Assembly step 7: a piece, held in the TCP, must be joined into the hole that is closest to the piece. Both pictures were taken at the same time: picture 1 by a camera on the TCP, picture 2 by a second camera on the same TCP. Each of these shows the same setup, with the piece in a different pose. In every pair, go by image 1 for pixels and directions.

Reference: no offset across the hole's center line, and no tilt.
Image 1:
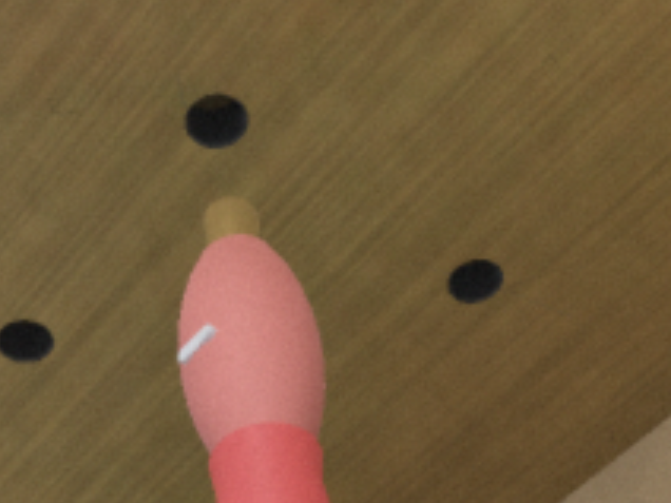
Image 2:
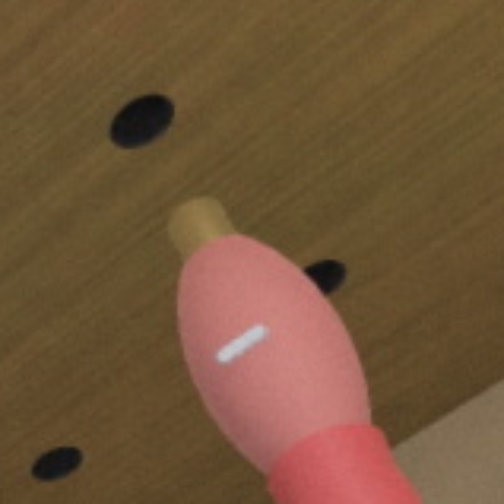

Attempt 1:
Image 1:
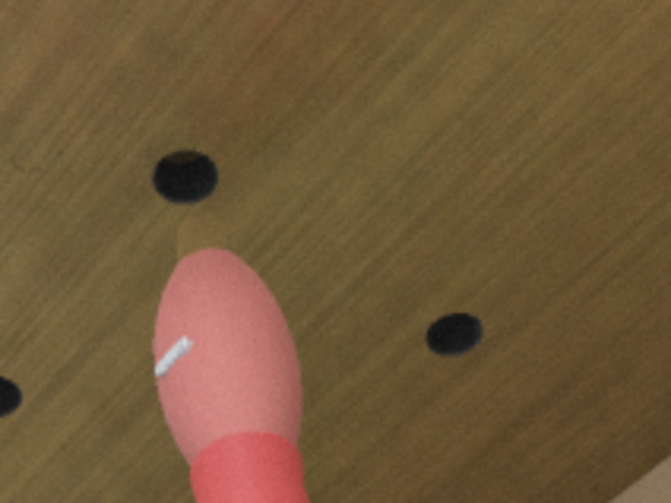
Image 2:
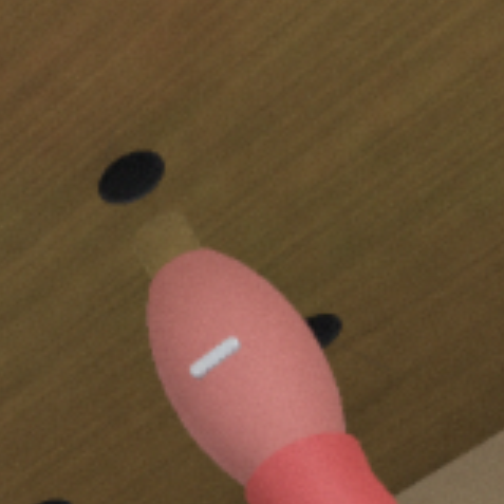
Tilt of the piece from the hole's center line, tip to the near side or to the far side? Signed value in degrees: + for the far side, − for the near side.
+1

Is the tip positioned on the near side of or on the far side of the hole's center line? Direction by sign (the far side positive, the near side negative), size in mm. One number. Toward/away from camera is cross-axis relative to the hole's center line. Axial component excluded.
+1.0
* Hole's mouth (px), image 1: [185, 177]
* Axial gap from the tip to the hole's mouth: 5.3 mm

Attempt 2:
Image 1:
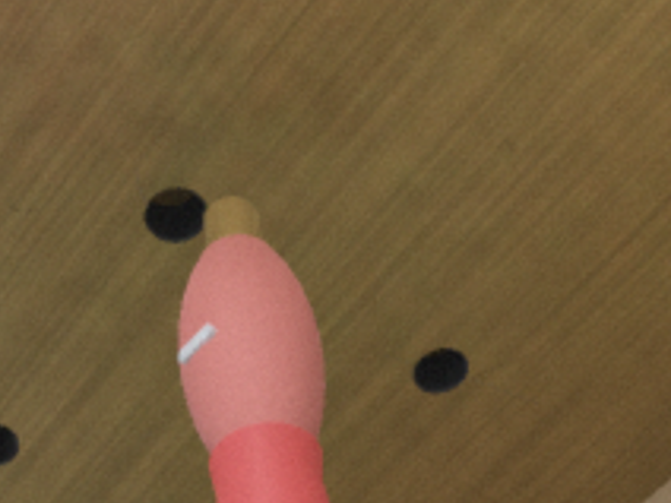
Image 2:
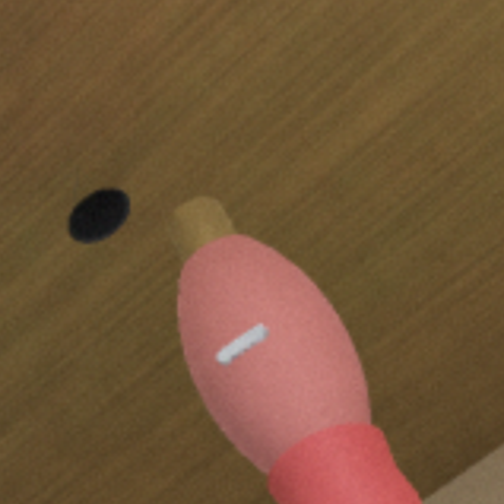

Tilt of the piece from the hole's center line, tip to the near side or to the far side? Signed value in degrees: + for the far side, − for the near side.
-5

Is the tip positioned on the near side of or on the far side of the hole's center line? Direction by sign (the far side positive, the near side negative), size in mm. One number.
-3.6
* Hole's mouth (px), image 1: [176, 215]
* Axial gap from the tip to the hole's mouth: 6.8 mm
